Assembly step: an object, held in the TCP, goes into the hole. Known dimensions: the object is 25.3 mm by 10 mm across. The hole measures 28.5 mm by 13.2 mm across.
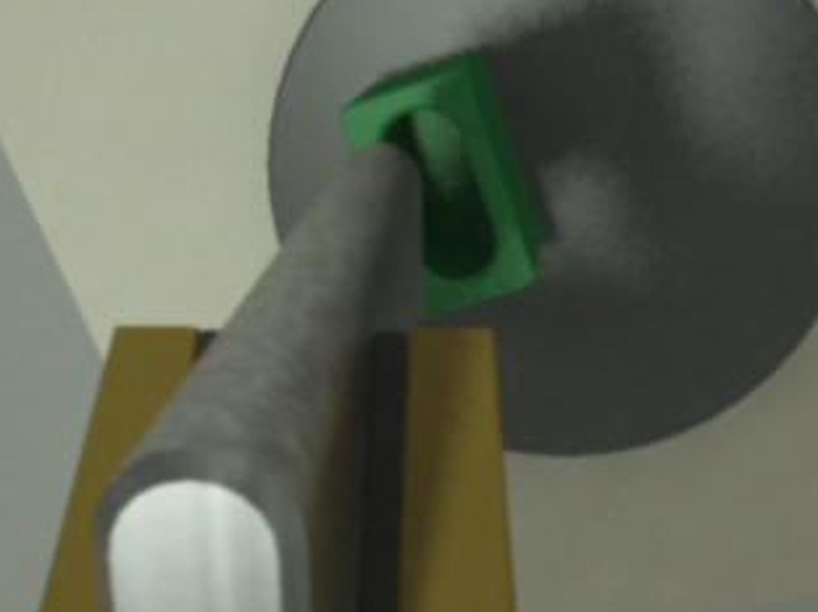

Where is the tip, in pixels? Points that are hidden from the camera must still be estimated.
(382, 243)
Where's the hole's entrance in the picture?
(438, 198)
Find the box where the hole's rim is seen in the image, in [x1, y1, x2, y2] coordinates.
[379, 111, 495, 281]
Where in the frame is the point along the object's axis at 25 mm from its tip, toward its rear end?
(360, 300)
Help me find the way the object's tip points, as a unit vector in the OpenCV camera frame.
[-0.02, -0.29, 0.96]
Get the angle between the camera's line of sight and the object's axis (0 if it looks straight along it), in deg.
14.6
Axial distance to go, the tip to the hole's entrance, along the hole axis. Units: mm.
42.5 mm
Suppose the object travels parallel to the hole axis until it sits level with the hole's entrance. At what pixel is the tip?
(428, 171)
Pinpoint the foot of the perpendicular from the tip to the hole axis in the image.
(394, 277)
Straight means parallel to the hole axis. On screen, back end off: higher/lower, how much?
Higher, 2.0°
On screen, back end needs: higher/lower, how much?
Lower, 2.0°
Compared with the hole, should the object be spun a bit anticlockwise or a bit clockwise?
anticlockwise
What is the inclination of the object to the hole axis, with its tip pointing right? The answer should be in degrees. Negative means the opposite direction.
-4.7
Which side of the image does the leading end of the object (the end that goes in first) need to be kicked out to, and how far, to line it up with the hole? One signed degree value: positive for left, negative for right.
-4.7°
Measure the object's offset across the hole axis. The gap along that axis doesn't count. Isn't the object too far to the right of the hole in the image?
No
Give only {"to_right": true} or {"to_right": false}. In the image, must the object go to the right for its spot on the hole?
{"to_right": true}
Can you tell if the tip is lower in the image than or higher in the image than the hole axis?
higher
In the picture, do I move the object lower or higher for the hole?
Move it lower in the picture.
